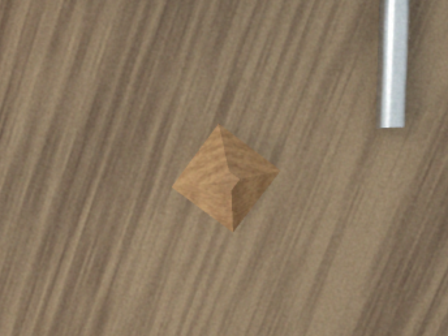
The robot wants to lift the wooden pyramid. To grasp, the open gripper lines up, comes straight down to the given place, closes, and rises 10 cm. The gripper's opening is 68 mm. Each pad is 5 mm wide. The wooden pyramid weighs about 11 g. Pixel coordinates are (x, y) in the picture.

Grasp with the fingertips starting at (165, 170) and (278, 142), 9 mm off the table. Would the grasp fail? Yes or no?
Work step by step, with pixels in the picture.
Way in: clear.
The fingers overlap it by 7 mm from their tips.
They meet a corner or a slope.
That's too steep for friction to hold.
Answer: Yes
